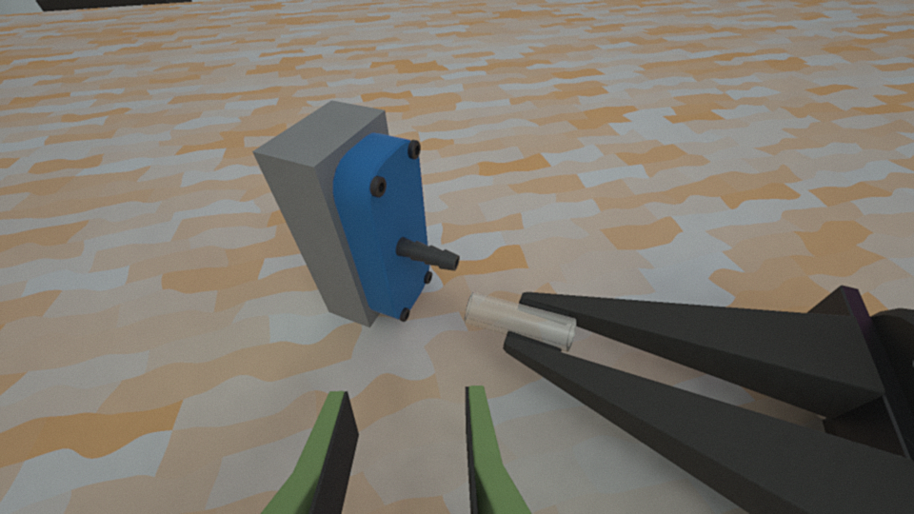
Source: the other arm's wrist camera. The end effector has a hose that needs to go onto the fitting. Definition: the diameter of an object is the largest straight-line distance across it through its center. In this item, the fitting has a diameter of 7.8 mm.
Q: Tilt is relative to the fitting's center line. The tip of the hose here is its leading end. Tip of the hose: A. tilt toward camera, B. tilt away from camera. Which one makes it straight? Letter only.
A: B

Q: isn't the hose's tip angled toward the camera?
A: yes

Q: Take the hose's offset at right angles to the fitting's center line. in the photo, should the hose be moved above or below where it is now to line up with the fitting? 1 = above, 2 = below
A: 1

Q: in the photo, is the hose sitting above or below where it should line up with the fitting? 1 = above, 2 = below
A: 2

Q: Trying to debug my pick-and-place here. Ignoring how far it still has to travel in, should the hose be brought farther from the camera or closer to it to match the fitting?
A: Closer

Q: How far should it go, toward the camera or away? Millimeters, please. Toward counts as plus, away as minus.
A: +7 mm

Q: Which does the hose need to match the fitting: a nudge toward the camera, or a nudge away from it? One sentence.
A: It needs a nudge toward the camera.

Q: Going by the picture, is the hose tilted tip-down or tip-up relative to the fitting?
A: tip-down

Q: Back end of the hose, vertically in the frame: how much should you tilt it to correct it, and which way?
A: 3°, down
